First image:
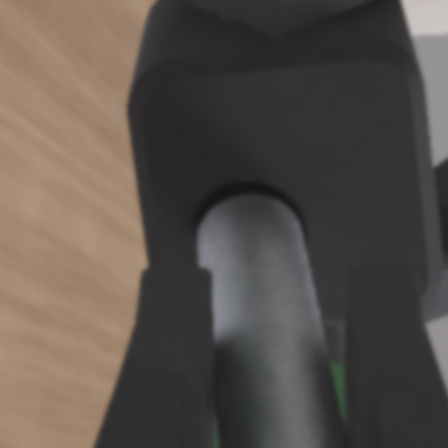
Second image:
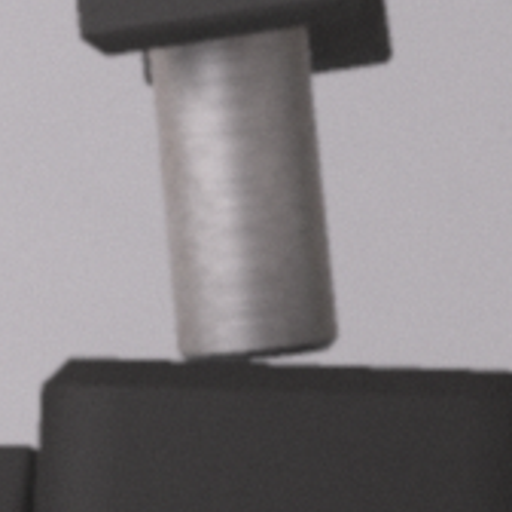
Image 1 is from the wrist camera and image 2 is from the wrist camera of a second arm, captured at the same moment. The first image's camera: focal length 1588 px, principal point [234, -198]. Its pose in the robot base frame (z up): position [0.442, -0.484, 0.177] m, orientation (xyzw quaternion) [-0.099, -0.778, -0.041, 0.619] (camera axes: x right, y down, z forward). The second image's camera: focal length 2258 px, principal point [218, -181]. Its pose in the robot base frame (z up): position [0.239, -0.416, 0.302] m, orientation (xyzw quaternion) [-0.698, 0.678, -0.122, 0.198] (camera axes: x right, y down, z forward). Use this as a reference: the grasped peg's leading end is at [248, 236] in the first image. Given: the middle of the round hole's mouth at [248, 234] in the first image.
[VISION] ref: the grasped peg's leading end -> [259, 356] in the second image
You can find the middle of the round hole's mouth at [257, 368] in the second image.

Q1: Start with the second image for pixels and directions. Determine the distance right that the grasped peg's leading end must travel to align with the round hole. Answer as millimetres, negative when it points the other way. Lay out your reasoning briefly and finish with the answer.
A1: Tip at [259, 356], round hole at [257, 368]
Gap along the axis ≈ 0.9 mm
Pushed straight in, it lands at [259, 368]
Its miss has a component of 1.9 px right
Scale that way ≈ 13.43 px/mm
Offset = 1.9 / 13.43 = 0.1 mm
=> -0.1

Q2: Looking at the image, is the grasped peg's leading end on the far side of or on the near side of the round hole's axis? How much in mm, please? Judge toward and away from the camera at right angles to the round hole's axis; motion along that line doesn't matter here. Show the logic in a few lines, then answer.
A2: The second image: tip at [259, 356], round hole at [257, 368]
The first image: tip at [248, 236], round hole at [248, 234]
Let g be the gap along the axis, d the offset away from the second image's camera, and s the offset to the right in the second image
s ≈ 0.1 mm
In the second image it looks 0.9 mm out along the axis: 1.0 g - 0.02 d = 0.9
In the first image it looks 0.1 mm across the axis (right is positive): -0.98 d - 0.21 s = 0.1
Solving: g = 0.9 mm, d = -0.1 mm
=> near side, 0.1 mm

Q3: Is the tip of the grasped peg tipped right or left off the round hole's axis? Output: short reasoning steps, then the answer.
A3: Tip at [259, 356]
20 mm back along its center line: [232, 86]
If it were straight, that would be at [266, 87]
The difference has a component of 34.0 px left
At about 13.08 px/mm, that's 34.0 / 13.08 = 2.6 mm
Its tail end leans asin(2.6 / 20) = 7° that way, so its tip points right
=> right

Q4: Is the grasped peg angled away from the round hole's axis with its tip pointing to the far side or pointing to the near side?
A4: far side
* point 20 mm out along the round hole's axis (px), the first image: [246, 322]
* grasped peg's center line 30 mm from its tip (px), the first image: [277, 407]
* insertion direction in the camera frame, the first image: [0.02, -0.19, 0.98]
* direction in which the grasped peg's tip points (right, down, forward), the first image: [-0.08, -0.30, 0.95]
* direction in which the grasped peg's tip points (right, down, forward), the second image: [0.10, 0.98, -0.18]
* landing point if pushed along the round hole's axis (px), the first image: [248, 233]

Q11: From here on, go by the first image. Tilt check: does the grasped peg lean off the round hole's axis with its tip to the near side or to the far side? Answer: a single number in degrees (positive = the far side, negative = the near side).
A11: -6
